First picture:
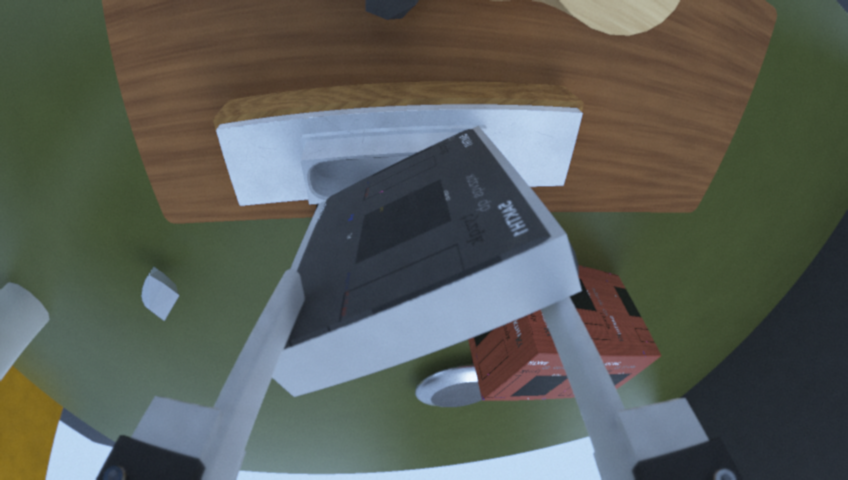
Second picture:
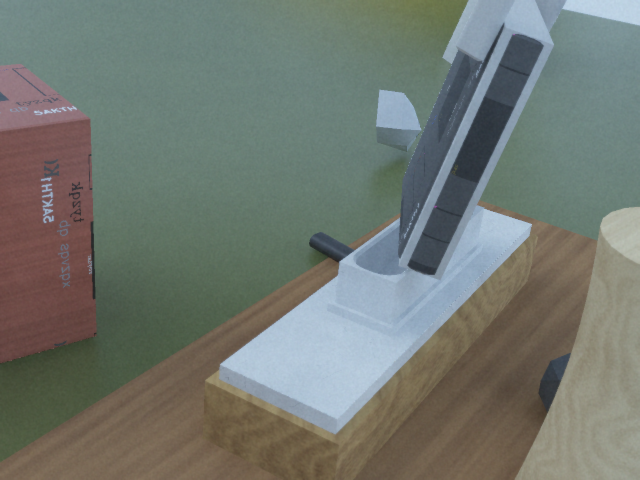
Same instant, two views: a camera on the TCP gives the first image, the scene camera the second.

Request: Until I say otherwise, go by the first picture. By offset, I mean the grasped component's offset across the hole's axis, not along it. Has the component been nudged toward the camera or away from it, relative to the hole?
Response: Toward it

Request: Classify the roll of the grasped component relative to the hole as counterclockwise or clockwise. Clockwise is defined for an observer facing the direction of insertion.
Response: Counterclockwise

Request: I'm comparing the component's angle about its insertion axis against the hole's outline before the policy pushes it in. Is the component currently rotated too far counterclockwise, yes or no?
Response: Yes.

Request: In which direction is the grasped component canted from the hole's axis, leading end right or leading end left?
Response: Right

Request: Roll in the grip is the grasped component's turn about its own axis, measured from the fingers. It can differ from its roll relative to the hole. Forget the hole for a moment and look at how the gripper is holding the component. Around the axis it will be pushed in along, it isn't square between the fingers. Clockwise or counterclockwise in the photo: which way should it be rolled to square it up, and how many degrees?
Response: clockwise, 25.9 degrees

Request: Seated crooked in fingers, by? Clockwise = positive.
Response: -25.9°

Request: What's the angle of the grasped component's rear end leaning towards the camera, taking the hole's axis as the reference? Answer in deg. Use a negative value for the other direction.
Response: 13.2

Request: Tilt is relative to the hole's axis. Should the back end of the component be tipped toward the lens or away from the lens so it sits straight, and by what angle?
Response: Away from the lens, 13.2°
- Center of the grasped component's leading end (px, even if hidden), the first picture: [404, 179]
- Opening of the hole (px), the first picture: [398, 176]
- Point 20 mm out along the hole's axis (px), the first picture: [401, 202]
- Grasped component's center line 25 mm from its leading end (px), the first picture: [405, 203]
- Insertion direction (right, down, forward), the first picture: [-0.12, -0.68, 0.72]
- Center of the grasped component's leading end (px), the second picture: [420, 223]
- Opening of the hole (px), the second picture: [417, 232]
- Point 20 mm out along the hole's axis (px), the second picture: [424, 188]
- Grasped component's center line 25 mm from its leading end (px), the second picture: [444, 171]
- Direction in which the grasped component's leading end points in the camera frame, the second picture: [-0.32, 0.81, 0.49]
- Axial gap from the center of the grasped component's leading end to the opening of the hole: 6 mm
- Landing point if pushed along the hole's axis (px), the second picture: [418, 235]
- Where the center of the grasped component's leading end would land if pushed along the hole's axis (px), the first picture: [403, 173]
